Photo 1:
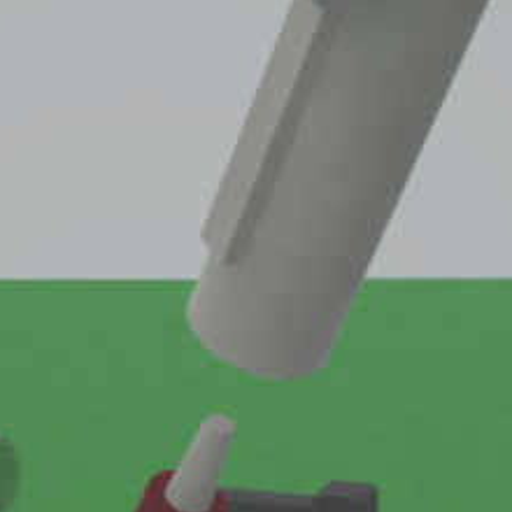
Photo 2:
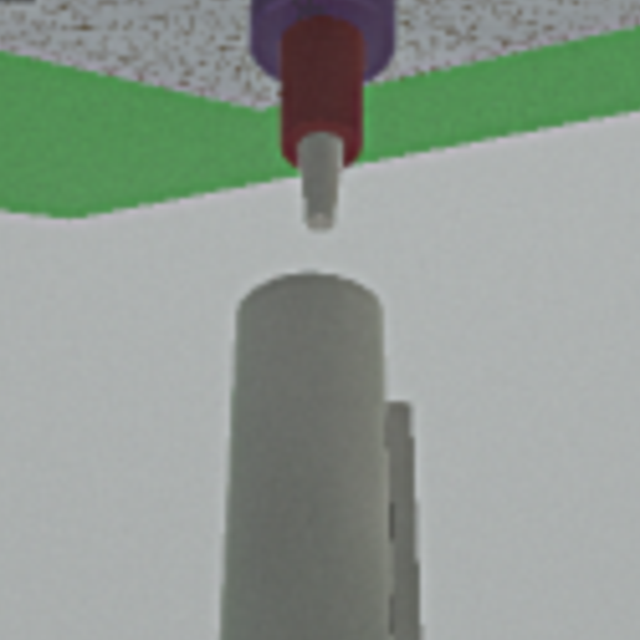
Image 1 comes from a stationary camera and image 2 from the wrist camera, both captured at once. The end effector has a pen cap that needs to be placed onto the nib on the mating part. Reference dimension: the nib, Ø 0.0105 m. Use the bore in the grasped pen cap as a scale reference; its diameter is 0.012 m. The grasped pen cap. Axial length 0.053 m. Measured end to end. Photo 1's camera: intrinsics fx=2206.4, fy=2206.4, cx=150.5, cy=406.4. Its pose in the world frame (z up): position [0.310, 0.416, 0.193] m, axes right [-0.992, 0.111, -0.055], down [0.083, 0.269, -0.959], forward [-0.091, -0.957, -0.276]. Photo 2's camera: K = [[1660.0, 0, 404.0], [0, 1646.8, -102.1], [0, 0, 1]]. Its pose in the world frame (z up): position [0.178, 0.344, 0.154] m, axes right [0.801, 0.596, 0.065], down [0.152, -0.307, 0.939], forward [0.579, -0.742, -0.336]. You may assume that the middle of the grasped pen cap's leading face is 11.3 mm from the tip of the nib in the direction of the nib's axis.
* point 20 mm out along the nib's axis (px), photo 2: (317, 381)
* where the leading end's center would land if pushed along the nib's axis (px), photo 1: (221, 415)
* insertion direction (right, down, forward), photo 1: [-0.31, 0.76, 0.57]
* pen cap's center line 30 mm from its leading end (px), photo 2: (306, 591)
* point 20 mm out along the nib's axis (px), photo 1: (285, 274)
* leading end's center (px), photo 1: (256, 333)
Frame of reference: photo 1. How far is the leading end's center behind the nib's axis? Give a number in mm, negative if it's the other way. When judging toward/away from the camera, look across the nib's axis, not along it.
1.4
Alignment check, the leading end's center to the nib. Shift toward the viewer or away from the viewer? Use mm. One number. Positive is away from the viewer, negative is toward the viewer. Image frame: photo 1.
-1.4
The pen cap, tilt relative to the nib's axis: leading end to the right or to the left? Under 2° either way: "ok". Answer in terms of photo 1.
ok
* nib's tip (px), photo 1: (220, 423)
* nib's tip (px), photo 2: (320, 223)
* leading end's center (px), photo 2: (310, 315)
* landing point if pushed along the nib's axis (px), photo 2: (311, 229)
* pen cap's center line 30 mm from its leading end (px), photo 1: (359, 90)
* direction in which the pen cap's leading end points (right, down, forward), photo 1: [-0.30, 0.76, 0.57]
